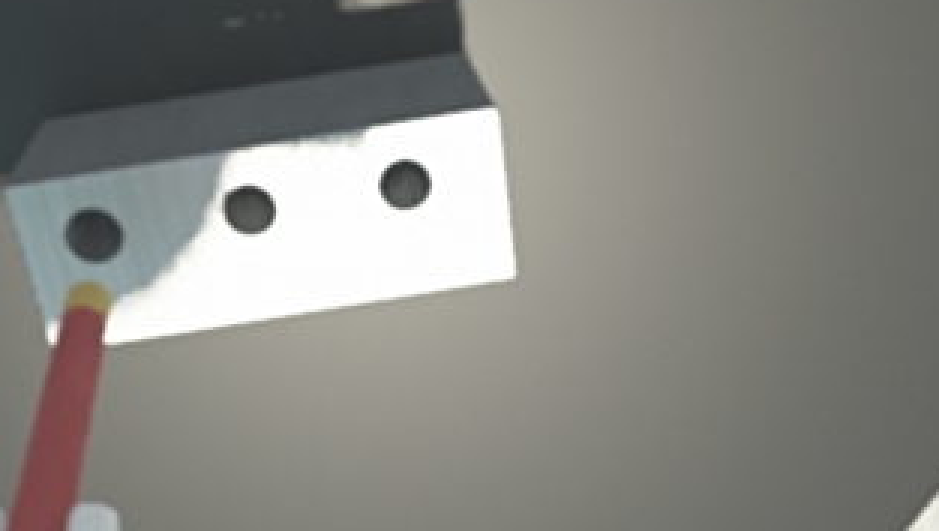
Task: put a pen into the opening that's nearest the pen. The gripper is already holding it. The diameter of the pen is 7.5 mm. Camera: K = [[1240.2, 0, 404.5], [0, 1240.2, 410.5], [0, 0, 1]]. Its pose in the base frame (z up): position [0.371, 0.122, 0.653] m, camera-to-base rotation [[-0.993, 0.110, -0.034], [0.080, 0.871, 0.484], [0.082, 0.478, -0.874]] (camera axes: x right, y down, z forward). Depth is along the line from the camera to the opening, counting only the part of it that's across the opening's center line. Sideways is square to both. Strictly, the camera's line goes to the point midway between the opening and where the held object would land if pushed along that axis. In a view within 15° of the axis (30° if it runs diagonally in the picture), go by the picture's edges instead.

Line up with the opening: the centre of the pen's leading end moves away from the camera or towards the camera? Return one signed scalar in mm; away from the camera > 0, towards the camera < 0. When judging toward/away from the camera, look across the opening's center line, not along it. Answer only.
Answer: -2.4
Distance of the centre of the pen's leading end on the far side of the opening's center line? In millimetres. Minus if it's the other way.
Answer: 2.4
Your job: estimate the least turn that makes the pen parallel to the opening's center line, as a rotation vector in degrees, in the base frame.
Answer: [2, 2, 0]
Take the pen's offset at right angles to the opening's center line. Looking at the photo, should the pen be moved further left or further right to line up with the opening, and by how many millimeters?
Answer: Further left, 2.8 mm
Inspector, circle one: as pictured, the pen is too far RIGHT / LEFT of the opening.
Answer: Right
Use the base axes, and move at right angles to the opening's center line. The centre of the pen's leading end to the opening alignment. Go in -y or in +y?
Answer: -y
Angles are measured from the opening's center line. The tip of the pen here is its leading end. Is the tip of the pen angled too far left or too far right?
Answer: Too far left
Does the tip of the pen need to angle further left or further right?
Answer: Further right
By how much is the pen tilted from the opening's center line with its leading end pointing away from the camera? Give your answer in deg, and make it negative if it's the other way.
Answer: -1
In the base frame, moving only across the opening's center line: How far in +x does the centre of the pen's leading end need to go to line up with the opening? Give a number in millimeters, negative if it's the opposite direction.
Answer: 1.3
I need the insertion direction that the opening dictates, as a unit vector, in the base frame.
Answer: [0.00, 0.00, -1.00]
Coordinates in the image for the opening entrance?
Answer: [94, 236]
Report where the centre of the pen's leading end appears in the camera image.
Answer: [89, 298]
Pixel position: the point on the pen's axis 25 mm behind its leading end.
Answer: [73, 374]
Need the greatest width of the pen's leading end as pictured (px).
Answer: 35
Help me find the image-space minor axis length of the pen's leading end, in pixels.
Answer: 30
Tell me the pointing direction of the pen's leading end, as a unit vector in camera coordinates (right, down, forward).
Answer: [-0.12, -0.51, 0.85]
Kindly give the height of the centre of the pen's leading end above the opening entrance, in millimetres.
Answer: 19.6
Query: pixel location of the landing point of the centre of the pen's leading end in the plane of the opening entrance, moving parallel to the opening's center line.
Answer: [105, 254]
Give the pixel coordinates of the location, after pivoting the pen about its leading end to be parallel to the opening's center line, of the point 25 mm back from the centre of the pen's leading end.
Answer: [65, 368]
